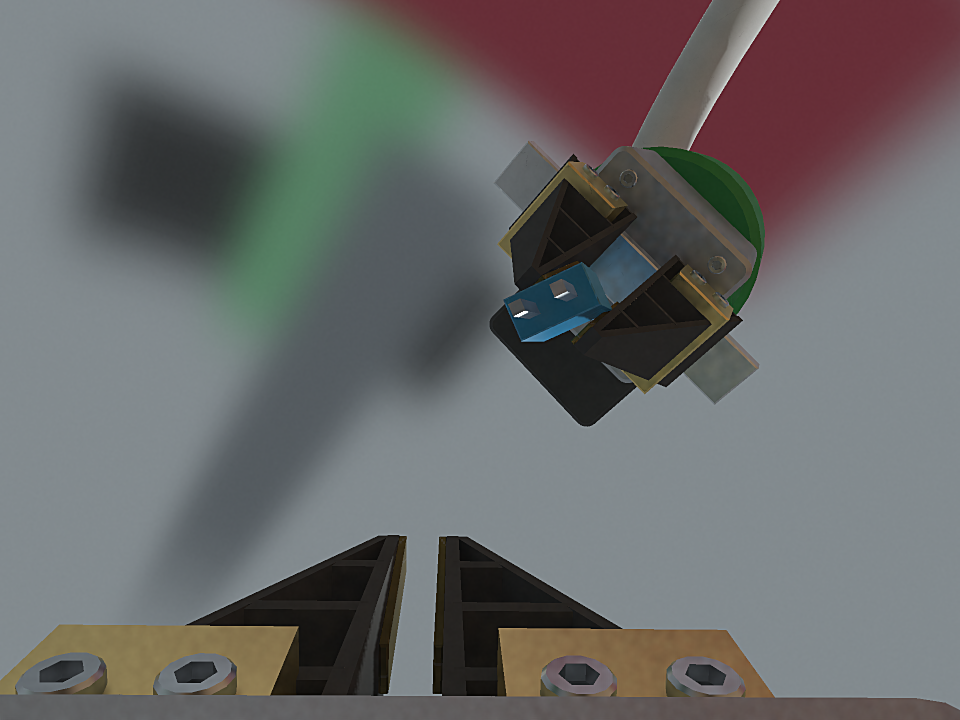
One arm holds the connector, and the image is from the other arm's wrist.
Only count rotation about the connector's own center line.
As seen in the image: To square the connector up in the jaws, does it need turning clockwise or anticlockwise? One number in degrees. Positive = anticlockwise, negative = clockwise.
20
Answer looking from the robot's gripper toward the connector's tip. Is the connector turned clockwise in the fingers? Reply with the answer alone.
no
